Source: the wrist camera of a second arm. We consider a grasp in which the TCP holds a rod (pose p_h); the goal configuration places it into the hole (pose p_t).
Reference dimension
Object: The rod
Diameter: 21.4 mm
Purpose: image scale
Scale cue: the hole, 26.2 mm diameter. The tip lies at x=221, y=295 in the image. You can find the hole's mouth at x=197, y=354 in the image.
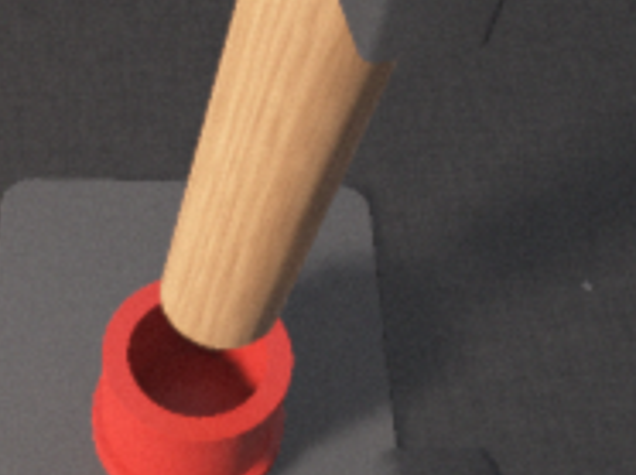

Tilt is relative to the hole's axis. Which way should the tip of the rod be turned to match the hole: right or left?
Right
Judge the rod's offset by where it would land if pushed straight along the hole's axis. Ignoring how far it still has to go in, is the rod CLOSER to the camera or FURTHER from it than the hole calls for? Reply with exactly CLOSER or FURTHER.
FURTHER
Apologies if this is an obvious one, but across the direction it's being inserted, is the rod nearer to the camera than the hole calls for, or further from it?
further
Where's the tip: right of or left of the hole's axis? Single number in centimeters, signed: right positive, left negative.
0.26
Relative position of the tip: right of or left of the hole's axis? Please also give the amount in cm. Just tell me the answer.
0.26 cm right
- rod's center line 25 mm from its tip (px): x=252, y=210
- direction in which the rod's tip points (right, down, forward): [-0.11, 0.49, 0.86]
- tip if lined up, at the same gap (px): x=203, y=308
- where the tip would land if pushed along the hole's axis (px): x=213, y=342
